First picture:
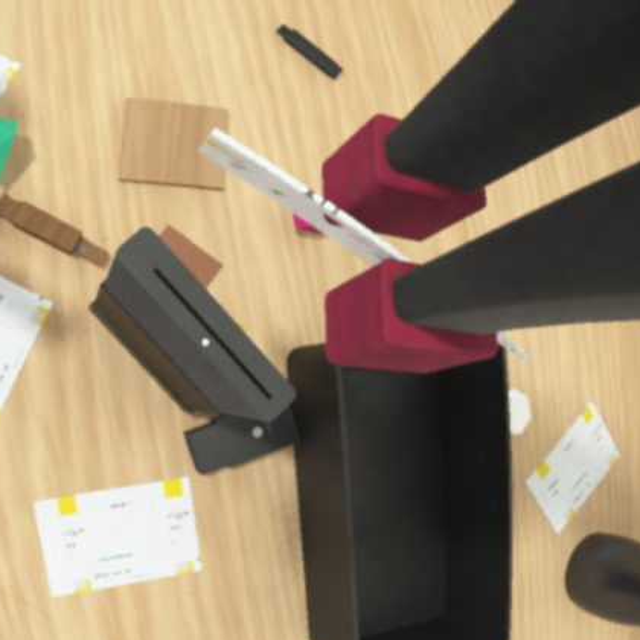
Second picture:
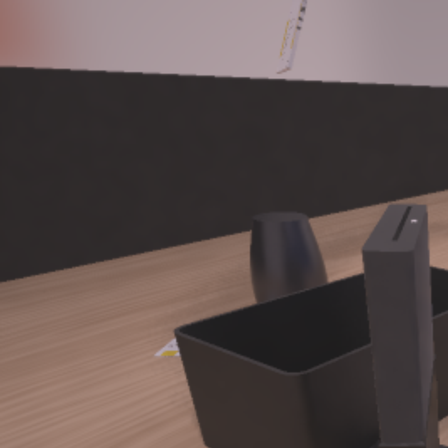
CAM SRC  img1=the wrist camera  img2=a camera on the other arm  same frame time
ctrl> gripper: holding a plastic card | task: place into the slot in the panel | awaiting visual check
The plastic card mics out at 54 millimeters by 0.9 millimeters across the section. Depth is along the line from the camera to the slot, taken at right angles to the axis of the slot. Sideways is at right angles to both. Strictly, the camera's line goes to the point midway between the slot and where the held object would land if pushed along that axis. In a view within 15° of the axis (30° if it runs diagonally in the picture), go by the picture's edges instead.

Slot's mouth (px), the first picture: (213, 334)
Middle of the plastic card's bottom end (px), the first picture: (288, 207)
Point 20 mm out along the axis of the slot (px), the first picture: (229, 329)
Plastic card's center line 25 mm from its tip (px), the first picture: (305, 214)
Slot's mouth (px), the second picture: (403, 221)
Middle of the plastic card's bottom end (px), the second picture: (282, 71)
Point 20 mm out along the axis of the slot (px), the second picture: (398, 157)
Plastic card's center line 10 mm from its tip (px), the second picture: (291, 32)
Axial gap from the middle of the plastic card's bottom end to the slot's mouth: 4.20 cm
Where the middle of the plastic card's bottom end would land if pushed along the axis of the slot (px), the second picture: (305, 230)
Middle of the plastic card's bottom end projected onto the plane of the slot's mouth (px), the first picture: (244, 240)
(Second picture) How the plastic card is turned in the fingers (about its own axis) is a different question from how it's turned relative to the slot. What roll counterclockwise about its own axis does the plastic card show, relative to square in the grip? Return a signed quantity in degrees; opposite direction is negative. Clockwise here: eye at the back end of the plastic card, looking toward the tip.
-30
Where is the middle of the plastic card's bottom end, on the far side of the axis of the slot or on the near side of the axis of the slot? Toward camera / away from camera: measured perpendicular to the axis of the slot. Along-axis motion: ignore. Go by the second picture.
Near side
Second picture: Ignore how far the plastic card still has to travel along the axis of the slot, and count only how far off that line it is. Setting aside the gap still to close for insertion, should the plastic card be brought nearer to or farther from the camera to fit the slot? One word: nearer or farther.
farther
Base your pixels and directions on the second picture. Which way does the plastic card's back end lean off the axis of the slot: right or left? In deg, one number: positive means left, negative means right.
-21
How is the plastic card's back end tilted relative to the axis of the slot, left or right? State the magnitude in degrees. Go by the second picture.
Right, 21°
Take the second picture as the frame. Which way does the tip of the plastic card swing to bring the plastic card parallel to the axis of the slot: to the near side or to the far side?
Far side
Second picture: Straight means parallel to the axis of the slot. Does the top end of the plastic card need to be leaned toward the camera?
Yes
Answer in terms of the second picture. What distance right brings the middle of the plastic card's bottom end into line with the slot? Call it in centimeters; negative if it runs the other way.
+3.01
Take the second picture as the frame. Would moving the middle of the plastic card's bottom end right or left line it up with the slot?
Right
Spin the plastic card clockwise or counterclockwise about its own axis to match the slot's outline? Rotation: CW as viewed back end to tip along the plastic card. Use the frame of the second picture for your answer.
Clockwise
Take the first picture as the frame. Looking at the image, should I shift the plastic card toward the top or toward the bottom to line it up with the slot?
Shift it toward the bottom of the image.
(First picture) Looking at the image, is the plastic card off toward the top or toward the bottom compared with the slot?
It's off toward the top of the image.
